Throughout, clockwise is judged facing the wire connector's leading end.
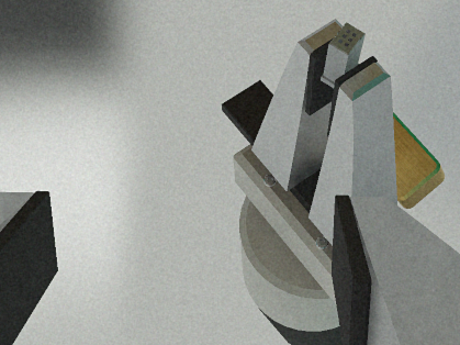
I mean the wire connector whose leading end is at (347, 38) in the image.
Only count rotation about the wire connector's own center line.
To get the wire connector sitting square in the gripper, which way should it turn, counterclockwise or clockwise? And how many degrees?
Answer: 18° clockwise
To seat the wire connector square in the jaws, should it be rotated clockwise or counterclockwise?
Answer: Clockwise
